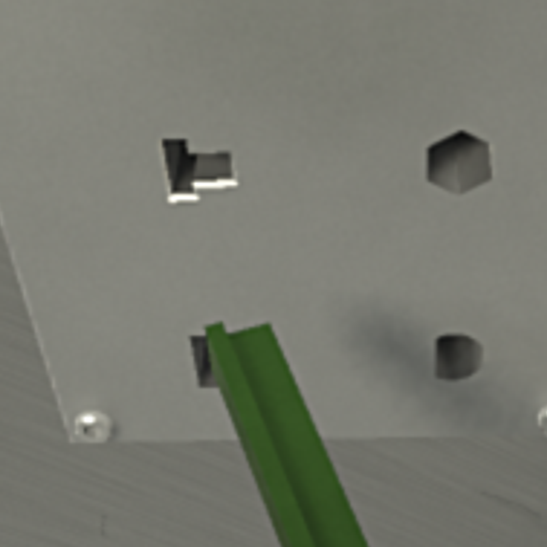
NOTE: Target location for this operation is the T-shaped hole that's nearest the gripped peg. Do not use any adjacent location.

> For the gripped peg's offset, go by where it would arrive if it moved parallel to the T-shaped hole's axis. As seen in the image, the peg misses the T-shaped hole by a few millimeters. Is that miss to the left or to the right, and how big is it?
To the right, 8.0 mm
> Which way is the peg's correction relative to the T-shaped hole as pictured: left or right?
Left
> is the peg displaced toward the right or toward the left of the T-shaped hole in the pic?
toward the right
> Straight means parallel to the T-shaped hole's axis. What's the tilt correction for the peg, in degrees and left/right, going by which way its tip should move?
21° right
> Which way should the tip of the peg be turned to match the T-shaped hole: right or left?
Right
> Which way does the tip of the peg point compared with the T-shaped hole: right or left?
Left
